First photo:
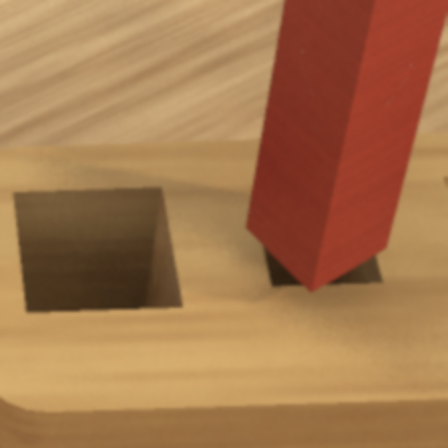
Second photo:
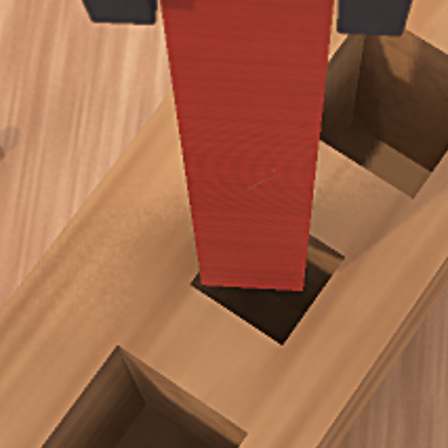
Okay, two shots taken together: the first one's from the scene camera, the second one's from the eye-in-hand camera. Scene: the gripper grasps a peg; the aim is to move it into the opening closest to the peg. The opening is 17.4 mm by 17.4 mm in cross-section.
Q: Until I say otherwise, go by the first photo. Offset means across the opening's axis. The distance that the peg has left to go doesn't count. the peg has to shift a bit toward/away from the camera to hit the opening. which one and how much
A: away, 3.7 mm
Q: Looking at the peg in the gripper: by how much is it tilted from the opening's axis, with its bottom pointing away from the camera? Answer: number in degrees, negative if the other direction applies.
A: 0
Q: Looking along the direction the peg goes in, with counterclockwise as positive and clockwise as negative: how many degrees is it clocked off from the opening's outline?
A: 31°
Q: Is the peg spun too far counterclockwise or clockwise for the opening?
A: Counterclockwise
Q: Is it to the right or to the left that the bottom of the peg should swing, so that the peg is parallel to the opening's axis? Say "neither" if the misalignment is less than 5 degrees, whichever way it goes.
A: neither
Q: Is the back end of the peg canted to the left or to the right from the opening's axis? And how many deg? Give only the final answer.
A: 1 degree left
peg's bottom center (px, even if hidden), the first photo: (315, 240)
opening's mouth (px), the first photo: (316, 240)
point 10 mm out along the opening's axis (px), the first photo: (326, 201)
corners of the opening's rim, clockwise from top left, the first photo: (252, 200), (360, 196), (383, 283), (271, 286)
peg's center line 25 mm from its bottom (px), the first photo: (337, 135)
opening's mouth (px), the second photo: (267, 270)
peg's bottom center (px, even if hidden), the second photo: (255, 241)
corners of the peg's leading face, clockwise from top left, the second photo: (212, 196), (304, 201), (299, 288), (206, 282)
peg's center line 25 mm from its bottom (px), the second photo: (254, 177)
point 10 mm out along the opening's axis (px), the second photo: (267, 249)
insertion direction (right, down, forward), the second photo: [0.00, 0.25, 0.97]
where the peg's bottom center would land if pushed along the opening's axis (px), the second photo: (255, 251)
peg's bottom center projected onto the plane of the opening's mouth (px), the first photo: (310, 257)
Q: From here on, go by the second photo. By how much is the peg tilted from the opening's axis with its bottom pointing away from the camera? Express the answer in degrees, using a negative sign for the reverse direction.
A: -1
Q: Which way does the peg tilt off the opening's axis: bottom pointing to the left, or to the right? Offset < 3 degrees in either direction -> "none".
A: none
